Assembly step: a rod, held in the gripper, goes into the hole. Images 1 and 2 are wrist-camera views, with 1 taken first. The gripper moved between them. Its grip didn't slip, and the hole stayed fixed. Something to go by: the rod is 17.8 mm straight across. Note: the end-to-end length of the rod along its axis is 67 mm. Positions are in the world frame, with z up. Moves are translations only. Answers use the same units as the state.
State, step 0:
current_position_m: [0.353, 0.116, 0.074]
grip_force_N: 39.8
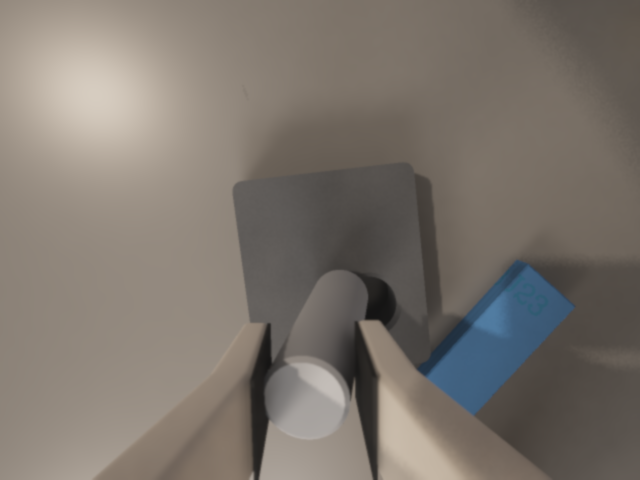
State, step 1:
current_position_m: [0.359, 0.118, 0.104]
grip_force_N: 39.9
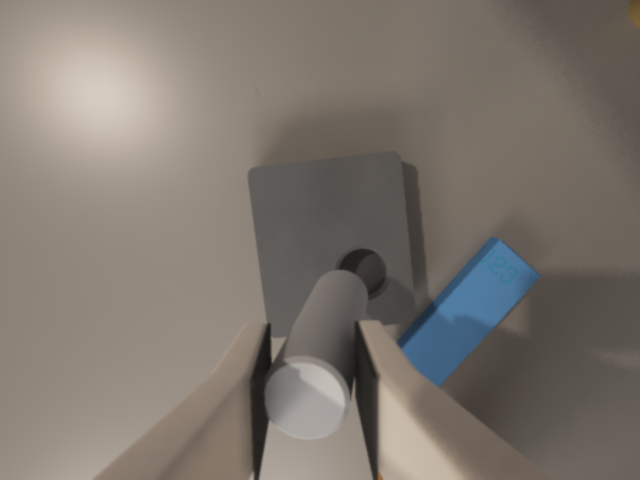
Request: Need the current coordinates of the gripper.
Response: [0.359, 0.118, 0.104]
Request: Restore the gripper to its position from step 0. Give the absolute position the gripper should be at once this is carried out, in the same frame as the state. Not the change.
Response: [0.353, 0.116, 0.074]
